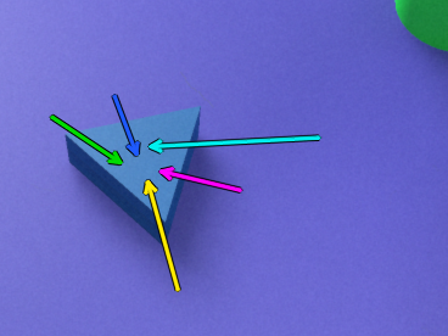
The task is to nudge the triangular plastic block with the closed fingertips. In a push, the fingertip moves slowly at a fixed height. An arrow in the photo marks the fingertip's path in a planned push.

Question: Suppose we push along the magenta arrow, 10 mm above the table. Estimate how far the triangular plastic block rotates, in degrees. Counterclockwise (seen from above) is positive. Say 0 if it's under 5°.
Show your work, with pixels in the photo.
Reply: The push goes from (240, 190) to (161, 171).
In the photo, it goes mostly left.
The center of mass is at (143, 166).
The push's line passes through the center of mass.
Pushing left, through the center of mass, slides it with almost no turn.
Answer: 0
